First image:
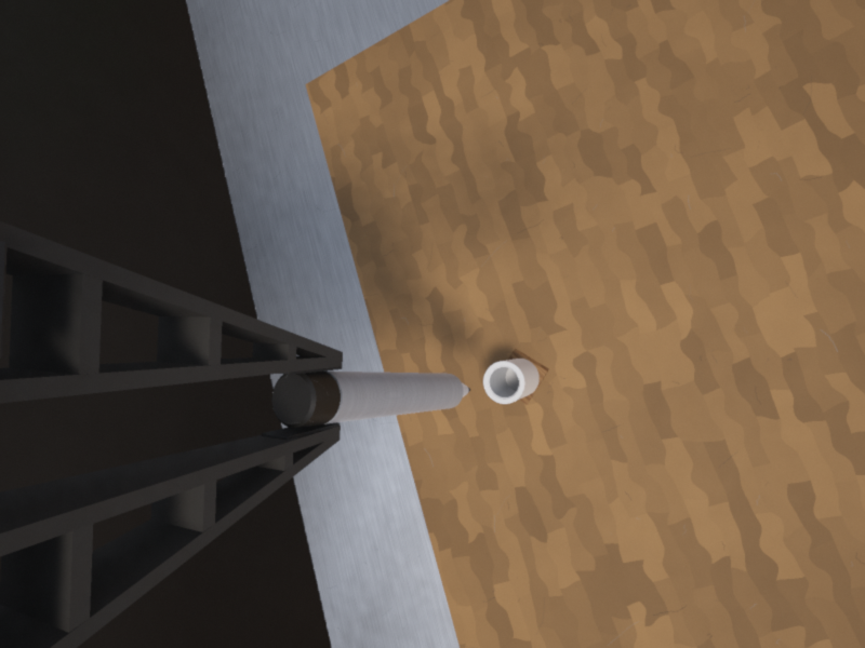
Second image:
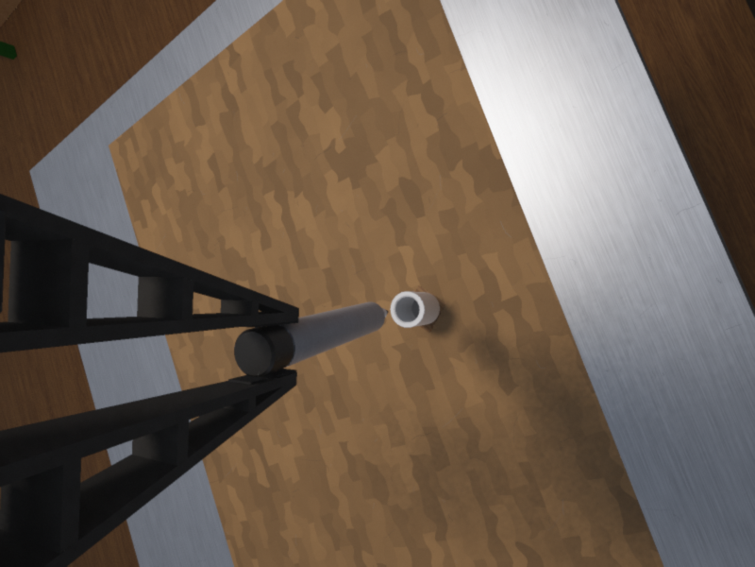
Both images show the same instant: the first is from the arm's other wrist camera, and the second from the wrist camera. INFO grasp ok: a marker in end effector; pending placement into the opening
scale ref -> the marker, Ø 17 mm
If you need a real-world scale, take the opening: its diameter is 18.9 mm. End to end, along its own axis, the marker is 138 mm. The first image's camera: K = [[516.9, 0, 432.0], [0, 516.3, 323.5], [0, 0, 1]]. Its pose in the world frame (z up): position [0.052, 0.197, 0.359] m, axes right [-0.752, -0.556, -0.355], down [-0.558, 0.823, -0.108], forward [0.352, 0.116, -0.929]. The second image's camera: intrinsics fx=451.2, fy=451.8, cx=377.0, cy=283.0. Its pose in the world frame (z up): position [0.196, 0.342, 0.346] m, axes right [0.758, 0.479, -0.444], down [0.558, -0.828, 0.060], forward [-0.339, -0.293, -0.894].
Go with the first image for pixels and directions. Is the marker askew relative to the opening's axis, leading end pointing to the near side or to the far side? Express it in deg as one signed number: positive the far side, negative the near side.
-1
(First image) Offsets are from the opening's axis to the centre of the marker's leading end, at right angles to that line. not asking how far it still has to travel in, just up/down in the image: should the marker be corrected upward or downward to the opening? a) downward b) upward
a
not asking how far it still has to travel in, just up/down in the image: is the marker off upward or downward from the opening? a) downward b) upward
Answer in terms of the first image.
b
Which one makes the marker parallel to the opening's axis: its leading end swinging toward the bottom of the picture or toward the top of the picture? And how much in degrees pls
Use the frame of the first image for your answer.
5° up
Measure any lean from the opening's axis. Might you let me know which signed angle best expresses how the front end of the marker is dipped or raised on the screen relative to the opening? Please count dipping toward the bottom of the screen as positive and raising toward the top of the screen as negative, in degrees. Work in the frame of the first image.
+5°
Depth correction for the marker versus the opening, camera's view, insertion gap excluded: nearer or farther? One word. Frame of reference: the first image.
nearer
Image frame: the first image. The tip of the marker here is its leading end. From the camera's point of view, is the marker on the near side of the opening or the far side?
The far side.
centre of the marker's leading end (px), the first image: (469, 389)
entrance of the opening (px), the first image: (503, 382)
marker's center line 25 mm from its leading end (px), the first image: (449, 390)
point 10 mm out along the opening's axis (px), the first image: (498, 383)
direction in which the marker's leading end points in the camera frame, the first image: [0.45, 0.09, 0.89]
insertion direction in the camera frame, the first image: [0.40, 0.02, 0.91]
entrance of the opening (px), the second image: (407, 309)
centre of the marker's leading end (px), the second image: (387, 311)
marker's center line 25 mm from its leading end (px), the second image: (372, 316)
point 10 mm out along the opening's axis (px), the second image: (402, 309)
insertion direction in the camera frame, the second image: [0.40, 0.03, 0.92]
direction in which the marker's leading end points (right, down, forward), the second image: [0.35, -0.05, 0.93]
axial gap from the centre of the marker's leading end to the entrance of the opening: 49.8 mm
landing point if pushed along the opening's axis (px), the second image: (412, 309)
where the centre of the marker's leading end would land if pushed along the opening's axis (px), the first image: (496, 382)
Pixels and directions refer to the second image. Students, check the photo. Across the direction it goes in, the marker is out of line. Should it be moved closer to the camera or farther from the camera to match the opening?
Farther
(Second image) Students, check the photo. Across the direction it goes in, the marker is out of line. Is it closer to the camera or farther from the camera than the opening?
Closer
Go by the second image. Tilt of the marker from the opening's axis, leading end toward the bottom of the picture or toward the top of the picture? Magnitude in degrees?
4° up
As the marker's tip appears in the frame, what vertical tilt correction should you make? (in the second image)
Tip tilted down
